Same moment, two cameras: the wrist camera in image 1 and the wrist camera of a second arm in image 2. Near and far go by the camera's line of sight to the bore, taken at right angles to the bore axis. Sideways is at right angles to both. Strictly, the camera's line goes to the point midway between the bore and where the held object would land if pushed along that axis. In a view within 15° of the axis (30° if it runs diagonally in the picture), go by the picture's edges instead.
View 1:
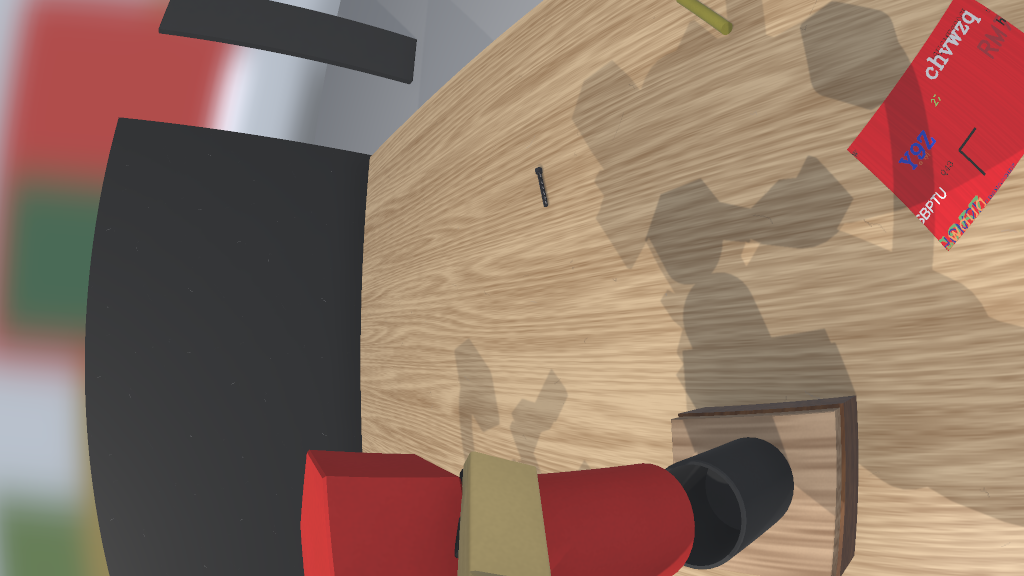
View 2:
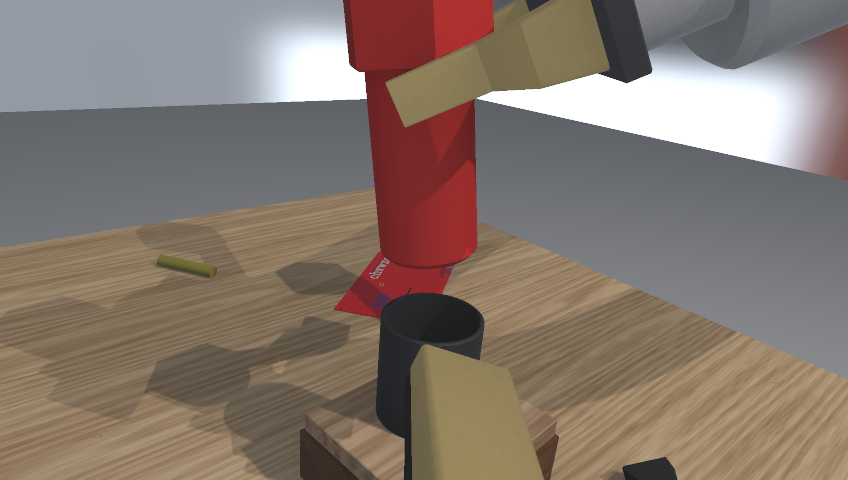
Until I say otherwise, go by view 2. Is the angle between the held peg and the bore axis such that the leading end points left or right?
right

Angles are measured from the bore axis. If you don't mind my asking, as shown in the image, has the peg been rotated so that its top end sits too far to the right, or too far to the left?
Its top end sits 7.6° too far to the left.

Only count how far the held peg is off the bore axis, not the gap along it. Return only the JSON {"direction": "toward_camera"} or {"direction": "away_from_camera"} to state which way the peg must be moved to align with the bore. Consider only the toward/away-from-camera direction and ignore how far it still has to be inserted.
{"direction": "toward_camera"}

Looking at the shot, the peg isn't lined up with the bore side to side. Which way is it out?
Left

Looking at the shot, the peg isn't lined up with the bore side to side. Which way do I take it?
Right

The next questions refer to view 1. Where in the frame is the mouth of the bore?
(693, 516)

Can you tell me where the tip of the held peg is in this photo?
(651, 521)

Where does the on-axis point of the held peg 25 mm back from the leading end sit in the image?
(573, 539)

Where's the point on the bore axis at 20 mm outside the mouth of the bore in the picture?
(651, 537)

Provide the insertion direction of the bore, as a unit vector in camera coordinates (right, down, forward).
[0.81, 0.07, 0.59]

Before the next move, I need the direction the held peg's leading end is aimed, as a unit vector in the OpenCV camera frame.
[0.86, 0.15, 0.49]

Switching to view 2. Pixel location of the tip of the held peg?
(429, 251)

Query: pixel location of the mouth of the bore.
(432, 316)

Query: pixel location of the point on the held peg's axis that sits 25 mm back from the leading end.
(424, 176)

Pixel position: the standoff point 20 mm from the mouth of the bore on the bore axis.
(438, 261)

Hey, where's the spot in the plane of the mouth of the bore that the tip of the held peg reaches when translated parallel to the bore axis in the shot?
(423, 309)

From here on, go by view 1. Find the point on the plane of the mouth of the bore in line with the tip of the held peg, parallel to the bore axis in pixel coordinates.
(695, 500)
